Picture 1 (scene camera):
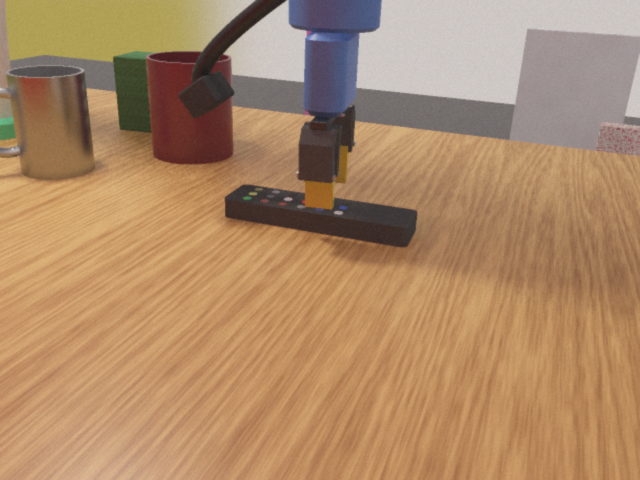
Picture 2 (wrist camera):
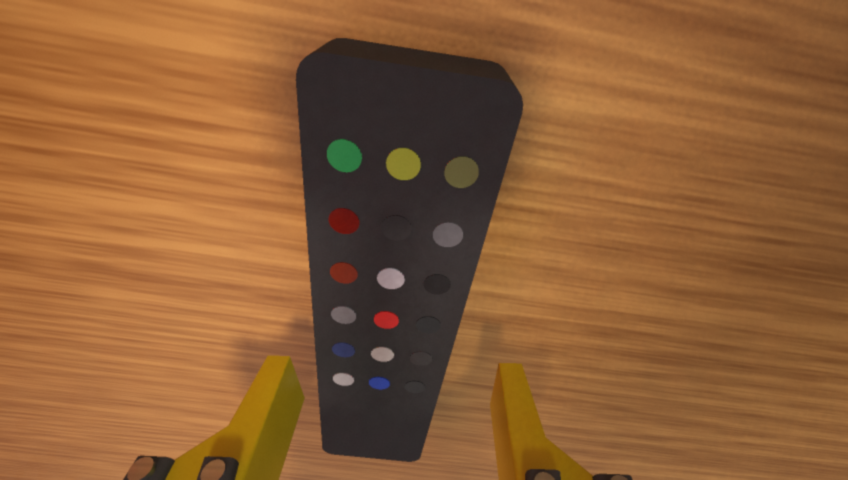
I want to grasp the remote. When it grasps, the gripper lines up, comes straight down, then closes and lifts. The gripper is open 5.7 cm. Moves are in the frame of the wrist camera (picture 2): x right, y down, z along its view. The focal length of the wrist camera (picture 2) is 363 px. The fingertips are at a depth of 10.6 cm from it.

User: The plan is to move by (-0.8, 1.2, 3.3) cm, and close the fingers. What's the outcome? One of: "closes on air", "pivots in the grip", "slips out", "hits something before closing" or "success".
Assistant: success

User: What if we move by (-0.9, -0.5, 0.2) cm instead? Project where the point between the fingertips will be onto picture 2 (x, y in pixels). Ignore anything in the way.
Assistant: (367, 362)

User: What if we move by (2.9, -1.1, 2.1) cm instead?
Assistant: (483, 326)

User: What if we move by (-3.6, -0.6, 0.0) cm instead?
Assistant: (269, 360)
